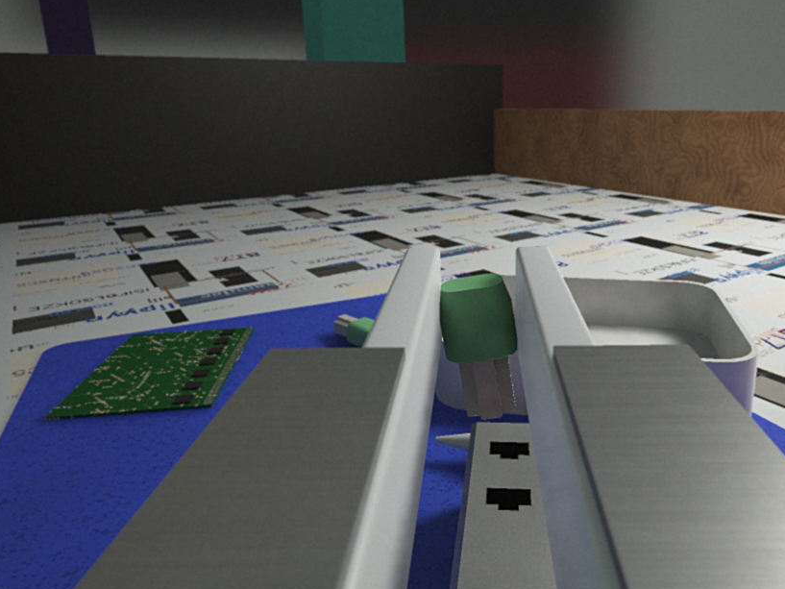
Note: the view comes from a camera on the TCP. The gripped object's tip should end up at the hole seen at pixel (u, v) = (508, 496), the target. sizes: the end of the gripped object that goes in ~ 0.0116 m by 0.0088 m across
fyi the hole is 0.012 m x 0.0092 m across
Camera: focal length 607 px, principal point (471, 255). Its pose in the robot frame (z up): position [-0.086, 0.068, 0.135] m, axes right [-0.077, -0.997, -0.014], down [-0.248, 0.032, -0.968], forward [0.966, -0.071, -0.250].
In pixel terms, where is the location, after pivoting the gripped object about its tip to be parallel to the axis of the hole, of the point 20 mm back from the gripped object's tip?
(491, 330)
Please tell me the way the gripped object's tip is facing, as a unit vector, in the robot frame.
[-0.02, -0.14, -0.99]
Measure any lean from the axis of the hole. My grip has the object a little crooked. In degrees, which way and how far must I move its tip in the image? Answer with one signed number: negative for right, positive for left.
8.0°
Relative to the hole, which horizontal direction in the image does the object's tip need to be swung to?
Left
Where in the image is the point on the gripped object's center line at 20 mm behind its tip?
(479, 331)
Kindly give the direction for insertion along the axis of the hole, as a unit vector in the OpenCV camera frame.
[0.01, 0.97, 0.25]
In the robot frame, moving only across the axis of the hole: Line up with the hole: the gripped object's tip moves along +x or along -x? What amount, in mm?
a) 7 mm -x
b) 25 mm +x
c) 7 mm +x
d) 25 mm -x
c
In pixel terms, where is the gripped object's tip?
(491, 407)
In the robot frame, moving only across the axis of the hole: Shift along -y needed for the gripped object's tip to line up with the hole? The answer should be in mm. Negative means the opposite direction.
5
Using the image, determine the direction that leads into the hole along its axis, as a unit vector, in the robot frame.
[0.00, 0.00, -1.00]
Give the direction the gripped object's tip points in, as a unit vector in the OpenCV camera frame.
[0.15, 0.96, 0.24]
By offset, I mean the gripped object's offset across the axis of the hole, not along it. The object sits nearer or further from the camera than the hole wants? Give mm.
Nearer, 8 mm.
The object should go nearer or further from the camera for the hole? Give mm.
Further, 8 mm.
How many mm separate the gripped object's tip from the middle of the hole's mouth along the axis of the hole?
31 mm
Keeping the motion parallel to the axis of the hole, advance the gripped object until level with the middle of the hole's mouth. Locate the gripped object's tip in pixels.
(492, 516)
